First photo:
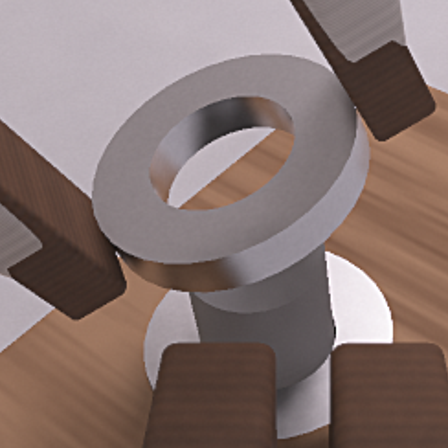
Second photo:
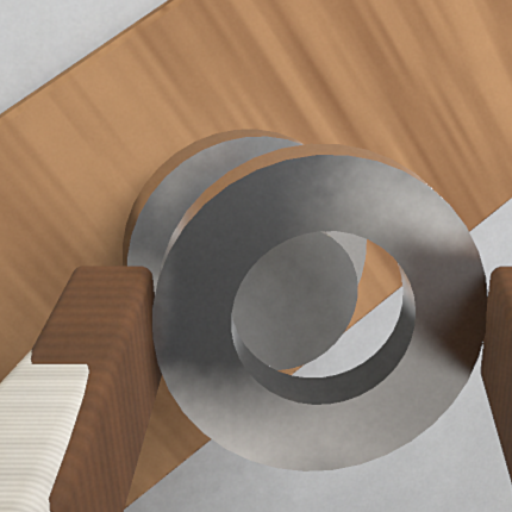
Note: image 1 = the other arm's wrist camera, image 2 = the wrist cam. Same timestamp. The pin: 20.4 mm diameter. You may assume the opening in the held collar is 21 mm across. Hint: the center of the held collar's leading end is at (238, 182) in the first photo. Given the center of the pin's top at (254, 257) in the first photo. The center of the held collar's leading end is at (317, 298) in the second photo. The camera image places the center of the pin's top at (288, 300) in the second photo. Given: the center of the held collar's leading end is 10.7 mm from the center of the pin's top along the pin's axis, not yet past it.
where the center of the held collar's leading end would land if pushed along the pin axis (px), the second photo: (289, 267)
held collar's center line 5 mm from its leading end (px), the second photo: (323, 315)
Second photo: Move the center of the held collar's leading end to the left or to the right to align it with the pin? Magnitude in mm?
0 mm
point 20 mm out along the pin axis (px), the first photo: (235, 152)
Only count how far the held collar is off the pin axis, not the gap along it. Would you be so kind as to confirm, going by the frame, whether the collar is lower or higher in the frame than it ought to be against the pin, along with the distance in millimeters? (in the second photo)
Higher, 5 mm
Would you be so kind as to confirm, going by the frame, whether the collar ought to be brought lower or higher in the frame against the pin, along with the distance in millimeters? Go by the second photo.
Lower, 5 mm
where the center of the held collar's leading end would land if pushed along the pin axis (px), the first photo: (247, 235)
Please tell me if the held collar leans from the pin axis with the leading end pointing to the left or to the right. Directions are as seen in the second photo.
right
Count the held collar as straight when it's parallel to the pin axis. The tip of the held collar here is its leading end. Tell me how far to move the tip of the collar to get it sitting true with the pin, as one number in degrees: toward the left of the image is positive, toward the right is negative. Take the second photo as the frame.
13°
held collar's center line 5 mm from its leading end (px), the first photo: (225, 157)
